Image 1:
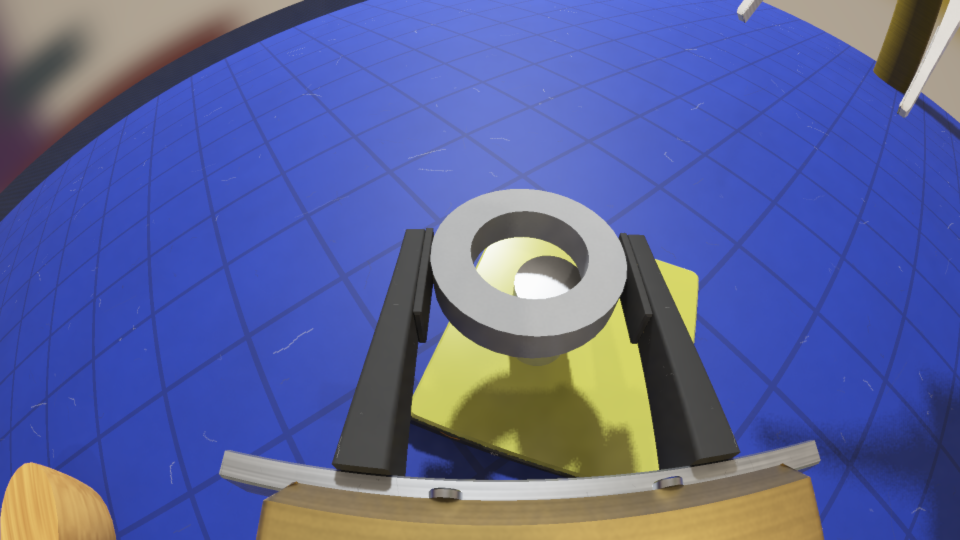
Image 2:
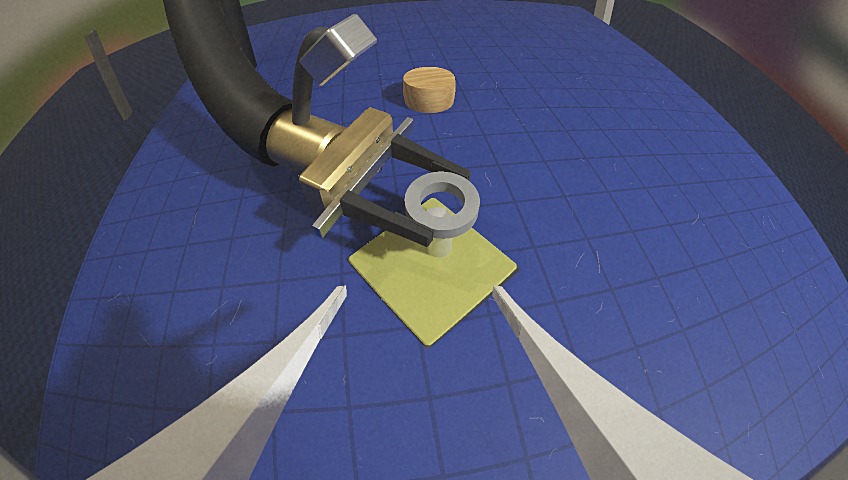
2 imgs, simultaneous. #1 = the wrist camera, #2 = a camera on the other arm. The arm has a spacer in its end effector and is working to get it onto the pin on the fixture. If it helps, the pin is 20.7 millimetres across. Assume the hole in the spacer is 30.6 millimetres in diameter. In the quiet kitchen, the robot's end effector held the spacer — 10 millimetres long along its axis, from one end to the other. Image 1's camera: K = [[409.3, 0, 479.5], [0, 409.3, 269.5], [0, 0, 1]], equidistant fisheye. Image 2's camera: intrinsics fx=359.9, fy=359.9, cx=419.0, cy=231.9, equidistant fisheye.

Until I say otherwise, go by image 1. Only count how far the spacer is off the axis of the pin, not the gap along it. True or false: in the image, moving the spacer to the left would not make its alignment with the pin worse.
False
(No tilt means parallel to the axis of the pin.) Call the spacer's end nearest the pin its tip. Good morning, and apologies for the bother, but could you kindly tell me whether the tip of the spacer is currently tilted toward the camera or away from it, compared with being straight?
Toward
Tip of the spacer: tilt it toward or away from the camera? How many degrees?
Away, 4°
